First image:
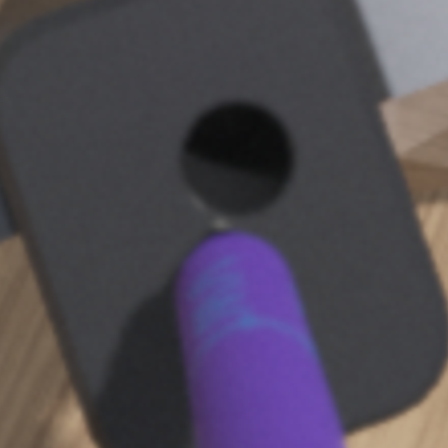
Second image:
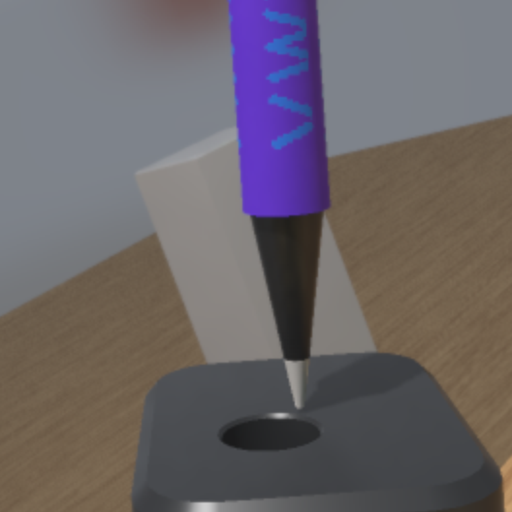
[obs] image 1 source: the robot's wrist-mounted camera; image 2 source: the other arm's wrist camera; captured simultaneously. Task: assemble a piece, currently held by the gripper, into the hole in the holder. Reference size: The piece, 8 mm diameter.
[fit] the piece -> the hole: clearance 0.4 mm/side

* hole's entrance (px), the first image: (237,159)
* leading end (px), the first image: (218,226)
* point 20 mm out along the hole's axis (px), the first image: (256,224)
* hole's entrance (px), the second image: (270,431)
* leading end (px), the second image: (300,406)
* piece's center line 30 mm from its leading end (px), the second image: (278,82)
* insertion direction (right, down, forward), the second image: [0.07, 1.00, 0.04]
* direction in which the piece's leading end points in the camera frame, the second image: [0.07, 1.00, 0.04]
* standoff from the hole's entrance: 1 mm
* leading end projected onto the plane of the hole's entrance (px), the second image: (300,413)
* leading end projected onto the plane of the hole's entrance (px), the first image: (218,224)
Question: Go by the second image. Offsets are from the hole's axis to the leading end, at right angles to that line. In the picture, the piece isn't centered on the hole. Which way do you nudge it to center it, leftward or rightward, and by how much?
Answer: Leftward, 3 mm
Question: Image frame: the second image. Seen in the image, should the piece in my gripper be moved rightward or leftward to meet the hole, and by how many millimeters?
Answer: Leftward, 3 mm
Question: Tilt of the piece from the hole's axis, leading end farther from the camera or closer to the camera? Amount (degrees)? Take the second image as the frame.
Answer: 0.0 deg
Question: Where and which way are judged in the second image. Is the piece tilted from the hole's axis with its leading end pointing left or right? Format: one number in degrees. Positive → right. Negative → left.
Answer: 0.0
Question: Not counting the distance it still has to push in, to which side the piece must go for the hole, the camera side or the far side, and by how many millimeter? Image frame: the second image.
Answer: To the camera side, 4 mm.
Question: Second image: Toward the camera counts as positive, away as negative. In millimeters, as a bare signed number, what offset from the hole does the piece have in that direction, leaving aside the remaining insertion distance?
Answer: -4
